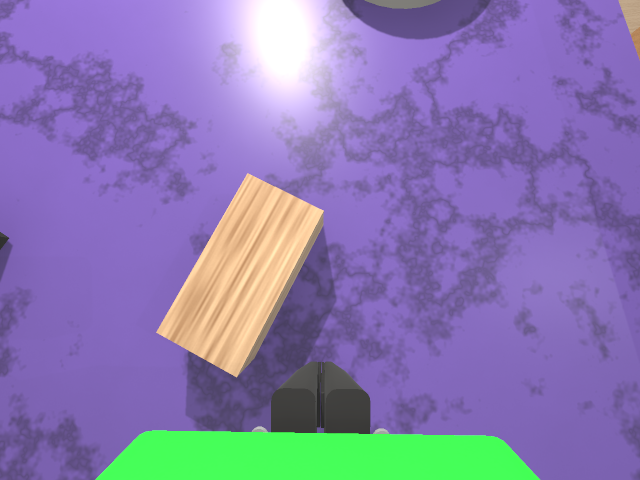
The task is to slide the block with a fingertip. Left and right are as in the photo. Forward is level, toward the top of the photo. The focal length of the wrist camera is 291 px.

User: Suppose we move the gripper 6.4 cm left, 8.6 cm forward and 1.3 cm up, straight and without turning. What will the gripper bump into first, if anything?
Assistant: The block

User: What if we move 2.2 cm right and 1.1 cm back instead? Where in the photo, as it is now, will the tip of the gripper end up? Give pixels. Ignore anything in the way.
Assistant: [365, 399]
